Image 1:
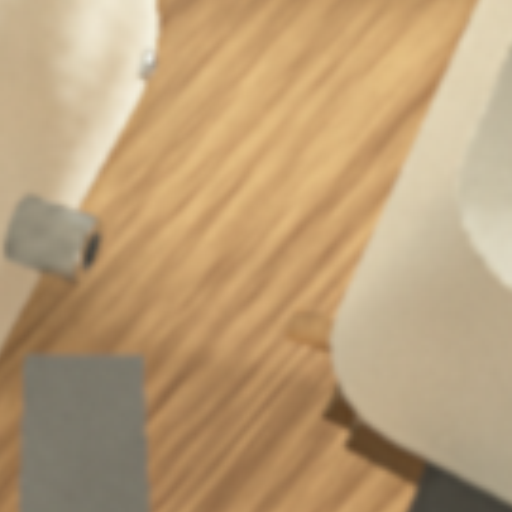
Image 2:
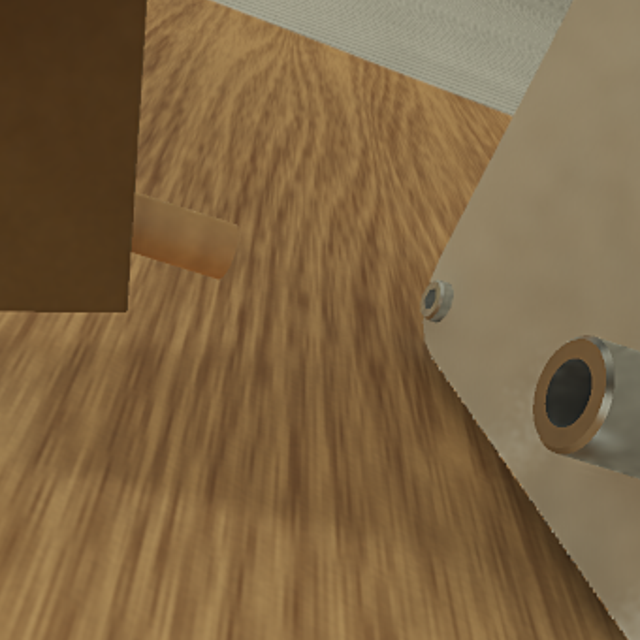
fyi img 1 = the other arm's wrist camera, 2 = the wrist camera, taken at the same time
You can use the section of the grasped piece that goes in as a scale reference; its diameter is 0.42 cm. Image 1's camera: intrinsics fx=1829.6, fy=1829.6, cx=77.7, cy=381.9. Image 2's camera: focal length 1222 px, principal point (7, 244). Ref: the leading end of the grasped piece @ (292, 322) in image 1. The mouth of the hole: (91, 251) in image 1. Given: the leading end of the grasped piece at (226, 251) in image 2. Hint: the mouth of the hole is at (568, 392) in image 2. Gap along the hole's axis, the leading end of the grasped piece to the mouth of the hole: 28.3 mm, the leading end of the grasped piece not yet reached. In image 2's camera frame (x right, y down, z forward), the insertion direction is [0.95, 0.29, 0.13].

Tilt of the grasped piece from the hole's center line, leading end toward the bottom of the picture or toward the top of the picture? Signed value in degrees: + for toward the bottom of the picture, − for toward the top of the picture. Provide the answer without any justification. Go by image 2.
0

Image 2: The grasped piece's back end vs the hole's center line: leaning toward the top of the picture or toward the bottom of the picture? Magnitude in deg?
0°

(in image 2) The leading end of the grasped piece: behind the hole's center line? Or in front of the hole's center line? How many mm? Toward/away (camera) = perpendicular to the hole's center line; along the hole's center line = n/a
Behind, 1.0 mm

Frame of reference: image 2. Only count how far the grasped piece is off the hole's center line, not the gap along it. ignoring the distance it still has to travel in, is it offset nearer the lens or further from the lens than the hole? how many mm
further from the lens, 1.0 mm

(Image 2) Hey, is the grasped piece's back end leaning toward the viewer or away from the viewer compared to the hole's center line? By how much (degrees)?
0°
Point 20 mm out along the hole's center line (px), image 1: (235, 299)
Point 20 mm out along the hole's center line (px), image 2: (324, 316)
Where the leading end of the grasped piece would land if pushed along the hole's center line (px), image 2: (570, 360)
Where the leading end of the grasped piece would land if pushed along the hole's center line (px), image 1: (84, 253)
